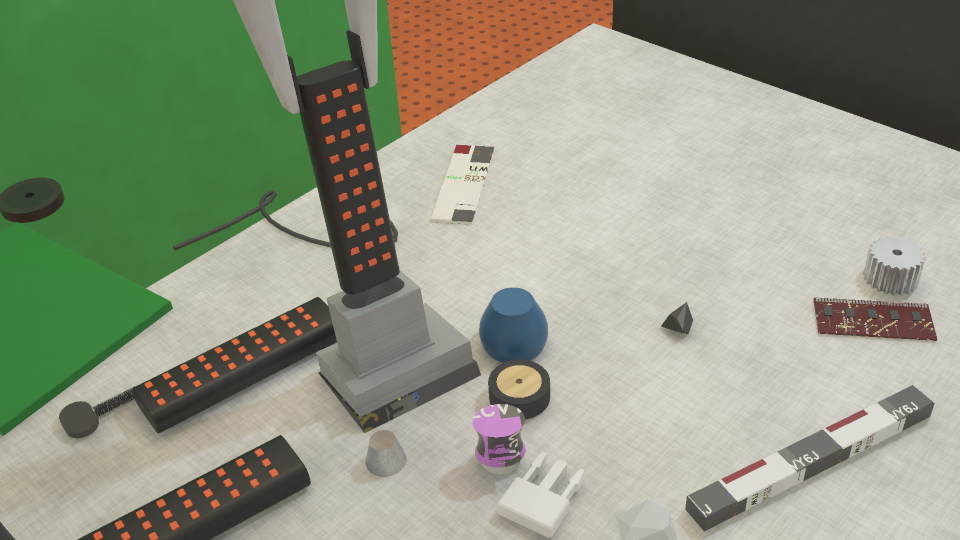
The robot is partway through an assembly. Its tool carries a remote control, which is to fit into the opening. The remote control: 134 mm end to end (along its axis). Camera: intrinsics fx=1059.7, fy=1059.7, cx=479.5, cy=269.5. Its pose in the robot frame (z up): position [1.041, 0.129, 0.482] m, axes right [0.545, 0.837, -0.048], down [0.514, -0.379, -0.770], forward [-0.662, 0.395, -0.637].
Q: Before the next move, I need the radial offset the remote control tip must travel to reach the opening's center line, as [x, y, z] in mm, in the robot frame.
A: [0.0, 0.0, 0.0]
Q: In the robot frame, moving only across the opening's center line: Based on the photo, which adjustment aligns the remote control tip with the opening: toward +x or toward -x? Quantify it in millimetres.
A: 0.0 mm
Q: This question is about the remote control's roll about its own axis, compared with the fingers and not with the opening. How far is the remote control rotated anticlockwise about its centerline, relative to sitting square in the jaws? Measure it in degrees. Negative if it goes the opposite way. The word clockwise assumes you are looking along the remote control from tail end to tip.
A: 0
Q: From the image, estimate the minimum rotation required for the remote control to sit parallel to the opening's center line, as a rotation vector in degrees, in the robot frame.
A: [0, 0, 0]
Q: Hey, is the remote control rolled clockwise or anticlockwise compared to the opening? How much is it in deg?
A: 0°
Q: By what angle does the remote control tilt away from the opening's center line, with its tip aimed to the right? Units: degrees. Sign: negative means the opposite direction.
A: 0
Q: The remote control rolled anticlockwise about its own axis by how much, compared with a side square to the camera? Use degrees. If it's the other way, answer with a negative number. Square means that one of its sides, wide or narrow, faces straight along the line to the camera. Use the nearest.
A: 21
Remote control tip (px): (370, 279)
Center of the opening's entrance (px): (373, 292)
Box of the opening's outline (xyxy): [341, 276, 404, 308]
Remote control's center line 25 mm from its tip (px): (363, 244)
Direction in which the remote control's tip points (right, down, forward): [0.12, 0.83, 0.54]
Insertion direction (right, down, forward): [0.12, 0.83, 0.54]
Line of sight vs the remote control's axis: 58°
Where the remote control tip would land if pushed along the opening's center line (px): (373, 292)
